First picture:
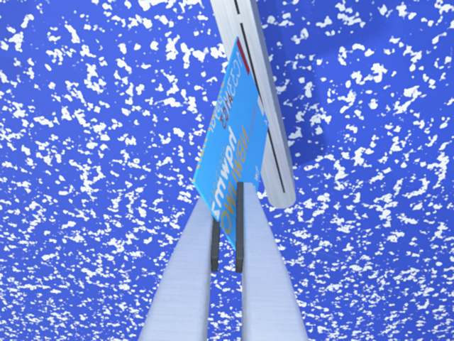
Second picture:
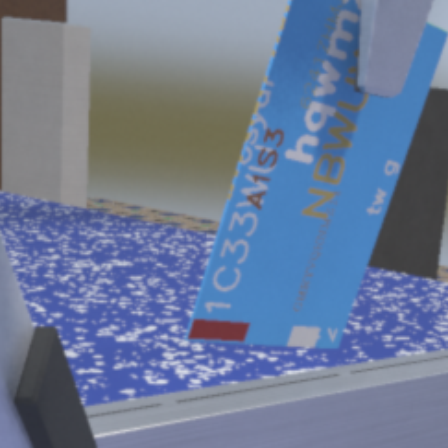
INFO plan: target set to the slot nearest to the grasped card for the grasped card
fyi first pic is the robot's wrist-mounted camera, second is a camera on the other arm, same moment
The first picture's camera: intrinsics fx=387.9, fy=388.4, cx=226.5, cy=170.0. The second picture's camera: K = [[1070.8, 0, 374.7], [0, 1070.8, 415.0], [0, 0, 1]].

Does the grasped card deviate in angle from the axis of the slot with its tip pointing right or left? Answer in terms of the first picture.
Right
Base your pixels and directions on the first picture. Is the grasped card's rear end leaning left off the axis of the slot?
Yes
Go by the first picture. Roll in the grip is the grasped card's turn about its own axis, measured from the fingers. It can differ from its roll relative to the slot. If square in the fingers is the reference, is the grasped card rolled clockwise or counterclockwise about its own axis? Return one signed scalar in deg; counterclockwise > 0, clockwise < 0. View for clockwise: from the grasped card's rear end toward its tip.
20.6
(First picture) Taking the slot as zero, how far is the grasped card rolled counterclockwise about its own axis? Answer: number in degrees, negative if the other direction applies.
2.4
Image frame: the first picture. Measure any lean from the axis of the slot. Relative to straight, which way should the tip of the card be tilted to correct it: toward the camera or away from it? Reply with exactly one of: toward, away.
away
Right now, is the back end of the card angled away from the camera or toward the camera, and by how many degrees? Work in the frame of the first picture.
Away from the camera, 11.4 degrees
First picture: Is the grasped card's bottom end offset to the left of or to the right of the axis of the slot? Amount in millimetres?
0.2 mm right
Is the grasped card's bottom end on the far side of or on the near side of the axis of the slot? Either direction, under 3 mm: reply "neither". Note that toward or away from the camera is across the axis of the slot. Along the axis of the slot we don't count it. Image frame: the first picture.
neither
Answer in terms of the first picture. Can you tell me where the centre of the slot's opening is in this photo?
(254, 73)
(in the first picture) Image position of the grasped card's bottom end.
(254, 83)
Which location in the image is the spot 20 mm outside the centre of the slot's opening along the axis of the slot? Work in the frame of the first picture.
(253, 91)
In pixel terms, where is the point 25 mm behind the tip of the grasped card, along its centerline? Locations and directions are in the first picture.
(246, 116)
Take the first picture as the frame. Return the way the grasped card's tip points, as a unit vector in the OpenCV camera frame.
[0.18, -0.76, 0.63]
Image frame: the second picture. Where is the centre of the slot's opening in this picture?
(263, 387)
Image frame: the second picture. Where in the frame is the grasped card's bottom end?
(266, 344)
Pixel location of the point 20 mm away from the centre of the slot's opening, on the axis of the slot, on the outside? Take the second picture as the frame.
(269, 310)
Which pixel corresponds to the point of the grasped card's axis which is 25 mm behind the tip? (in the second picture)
(297, 251)
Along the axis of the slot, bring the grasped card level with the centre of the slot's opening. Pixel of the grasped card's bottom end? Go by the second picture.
(263, 387)
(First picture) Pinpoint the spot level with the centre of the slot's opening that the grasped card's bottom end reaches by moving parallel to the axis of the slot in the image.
(254, 74)
